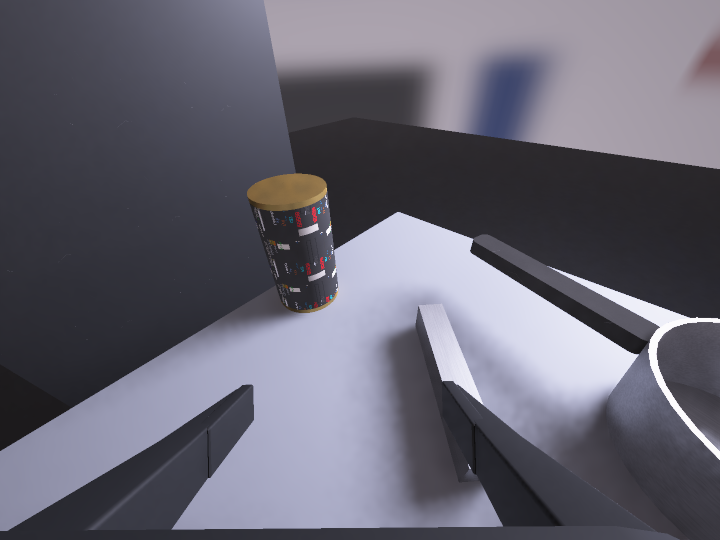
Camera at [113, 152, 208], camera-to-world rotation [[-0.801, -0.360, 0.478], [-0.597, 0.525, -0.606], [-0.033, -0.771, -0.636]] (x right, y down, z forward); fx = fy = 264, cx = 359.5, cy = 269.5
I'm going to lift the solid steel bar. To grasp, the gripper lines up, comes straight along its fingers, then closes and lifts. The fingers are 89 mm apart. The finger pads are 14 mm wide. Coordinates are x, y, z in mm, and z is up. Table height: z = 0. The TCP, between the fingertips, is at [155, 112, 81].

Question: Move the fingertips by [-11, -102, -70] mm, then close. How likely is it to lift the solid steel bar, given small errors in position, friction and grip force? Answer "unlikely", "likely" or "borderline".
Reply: likely

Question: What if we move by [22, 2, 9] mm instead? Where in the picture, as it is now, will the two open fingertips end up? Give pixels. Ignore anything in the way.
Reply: [217, 369] and [400, 366]

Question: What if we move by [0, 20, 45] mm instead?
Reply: [160, 390] and [439, 384]

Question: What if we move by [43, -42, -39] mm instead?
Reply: [281, 343] and [401, 341]

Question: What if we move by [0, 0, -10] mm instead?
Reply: [259, 411] and [438, 408]

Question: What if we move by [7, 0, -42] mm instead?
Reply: [267, 427] and [418, 425]

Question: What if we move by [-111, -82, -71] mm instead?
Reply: [501, 451] and [645, 449]

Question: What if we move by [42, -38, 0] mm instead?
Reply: [263, 313] and [402, 310]

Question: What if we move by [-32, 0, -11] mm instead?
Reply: [305, 456] and [506, 454]
